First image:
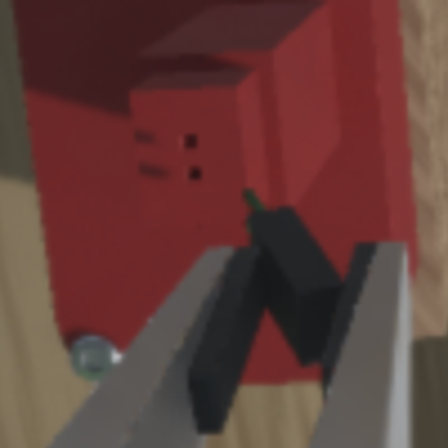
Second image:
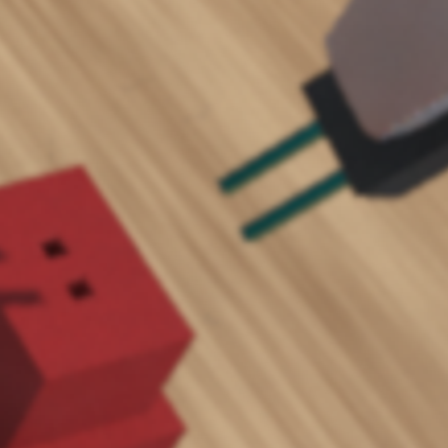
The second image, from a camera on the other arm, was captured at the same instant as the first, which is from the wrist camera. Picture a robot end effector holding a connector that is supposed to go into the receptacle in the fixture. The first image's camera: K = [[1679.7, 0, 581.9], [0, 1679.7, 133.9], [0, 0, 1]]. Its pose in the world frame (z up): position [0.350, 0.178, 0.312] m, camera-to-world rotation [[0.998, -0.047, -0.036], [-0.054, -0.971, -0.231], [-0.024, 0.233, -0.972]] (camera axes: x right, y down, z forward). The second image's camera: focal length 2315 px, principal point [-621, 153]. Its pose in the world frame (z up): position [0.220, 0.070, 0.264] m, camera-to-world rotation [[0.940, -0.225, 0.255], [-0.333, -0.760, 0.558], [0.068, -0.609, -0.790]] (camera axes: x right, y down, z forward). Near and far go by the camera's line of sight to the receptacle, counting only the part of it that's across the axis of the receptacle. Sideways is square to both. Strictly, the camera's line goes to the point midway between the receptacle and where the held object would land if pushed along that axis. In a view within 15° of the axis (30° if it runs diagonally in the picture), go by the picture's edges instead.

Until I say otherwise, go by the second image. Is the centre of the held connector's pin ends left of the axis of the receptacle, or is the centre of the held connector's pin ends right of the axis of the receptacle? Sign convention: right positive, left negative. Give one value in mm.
7.5
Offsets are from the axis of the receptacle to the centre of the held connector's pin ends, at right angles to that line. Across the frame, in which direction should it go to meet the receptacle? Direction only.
left
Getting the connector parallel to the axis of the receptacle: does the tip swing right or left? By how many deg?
Right, 24°
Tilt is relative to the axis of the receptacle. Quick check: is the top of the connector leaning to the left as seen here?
No.
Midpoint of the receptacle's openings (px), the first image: [190, 157]
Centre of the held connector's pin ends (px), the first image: [248, 208]
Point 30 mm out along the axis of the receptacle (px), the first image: [106, 240]
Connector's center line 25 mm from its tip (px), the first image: [320, 320]
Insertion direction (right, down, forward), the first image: [0.02, -0.23, 0.97]
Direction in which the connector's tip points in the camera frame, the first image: [-0.42, -0.36, 0.83]
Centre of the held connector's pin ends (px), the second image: [234, 211]
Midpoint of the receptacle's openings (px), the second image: [65, 267]
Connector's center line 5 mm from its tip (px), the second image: [297, 173]
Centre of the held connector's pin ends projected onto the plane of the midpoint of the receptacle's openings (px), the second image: [191, 283]
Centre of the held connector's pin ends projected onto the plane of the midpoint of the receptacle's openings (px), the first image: [265, 187]
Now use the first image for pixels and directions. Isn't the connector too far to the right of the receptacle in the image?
Yes
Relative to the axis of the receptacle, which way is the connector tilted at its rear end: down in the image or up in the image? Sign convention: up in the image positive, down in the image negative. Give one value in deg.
-9
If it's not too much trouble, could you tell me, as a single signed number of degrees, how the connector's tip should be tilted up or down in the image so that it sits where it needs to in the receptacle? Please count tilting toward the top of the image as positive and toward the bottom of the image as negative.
-9°
